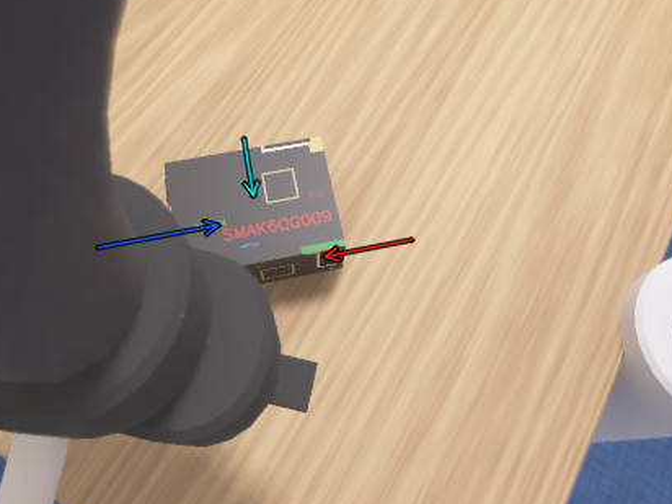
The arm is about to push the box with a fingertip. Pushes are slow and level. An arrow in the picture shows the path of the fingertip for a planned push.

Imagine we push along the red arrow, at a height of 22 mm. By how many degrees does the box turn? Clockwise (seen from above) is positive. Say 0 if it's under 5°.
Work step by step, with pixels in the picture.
The push goes from (411, 239) to (325, 256).
In the picture, it goes mostly left.
The center of mass is at (255, 216).
The push's line passes below the center of mass.
Pushing left, below the center of mass, turns it clockwise.
Answer: 11
